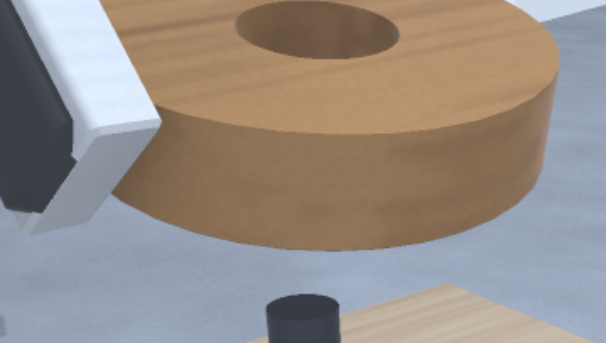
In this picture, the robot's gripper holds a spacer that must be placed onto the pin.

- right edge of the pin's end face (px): [338, 304]
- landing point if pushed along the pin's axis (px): [325, 288]
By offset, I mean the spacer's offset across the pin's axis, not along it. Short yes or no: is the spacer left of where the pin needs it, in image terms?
No
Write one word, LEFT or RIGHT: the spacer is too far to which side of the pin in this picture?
RIGHT
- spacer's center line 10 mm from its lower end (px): [317, 39]
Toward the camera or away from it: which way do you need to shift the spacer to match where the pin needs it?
Toward
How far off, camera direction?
5 mm too far from the camera.
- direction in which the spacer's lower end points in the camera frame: [-0.10, 0.79, 0.61]
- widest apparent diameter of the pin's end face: 73 px
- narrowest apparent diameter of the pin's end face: 26 px
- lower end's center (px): [316, 133]
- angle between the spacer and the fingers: 52.2 degrees
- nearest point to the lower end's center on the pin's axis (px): [291, 145]
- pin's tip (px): [302, 306]
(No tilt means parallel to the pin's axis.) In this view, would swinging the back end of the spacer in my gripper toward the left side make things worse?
No
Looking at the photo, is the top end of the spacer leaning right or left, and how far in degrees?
Right, 4.0°
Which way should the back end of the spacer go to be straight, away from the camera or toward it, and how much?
Away from the camera, 13.2 degrees.
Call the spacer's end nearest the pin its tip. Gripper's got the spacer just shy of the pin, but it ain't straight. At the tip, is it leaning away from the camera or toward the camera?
Away
